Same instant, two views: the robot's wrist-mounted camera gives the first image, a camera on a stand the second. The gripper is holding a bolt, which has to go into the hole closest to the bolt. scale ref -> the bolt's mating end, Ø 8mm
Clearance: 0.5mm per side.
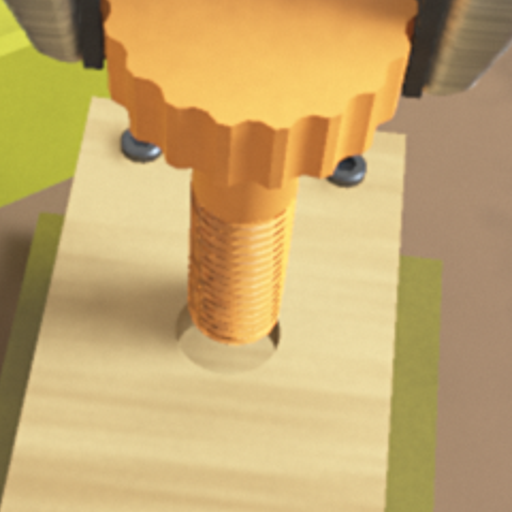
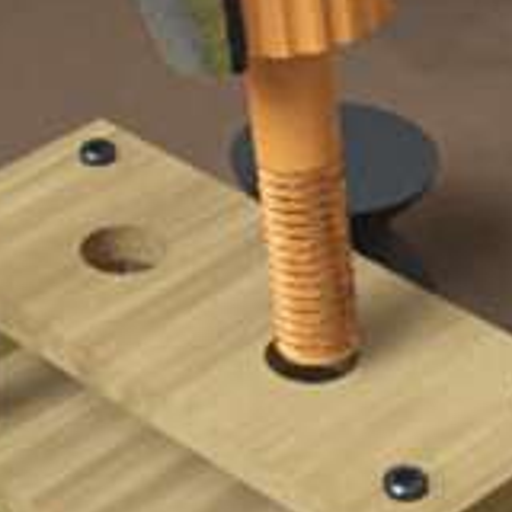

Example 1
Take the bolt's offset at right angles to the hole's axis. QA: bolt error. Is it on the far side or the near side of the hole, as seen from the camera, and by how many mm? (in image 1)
Far side, 1.2 mm
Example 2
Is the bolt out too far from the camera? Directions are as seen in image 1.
Yes
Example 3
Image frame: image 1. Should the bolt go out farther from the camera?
No
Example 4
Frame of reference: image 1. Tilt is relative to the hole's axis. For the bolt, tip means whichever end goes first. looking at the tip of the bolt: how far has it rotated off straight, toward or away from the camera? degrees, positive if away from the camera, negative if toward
+8°
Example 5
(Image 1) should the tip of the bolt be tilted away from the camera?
no
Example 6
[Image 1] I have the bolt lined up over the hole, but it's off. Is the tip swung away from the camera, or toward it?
Away from the camera.
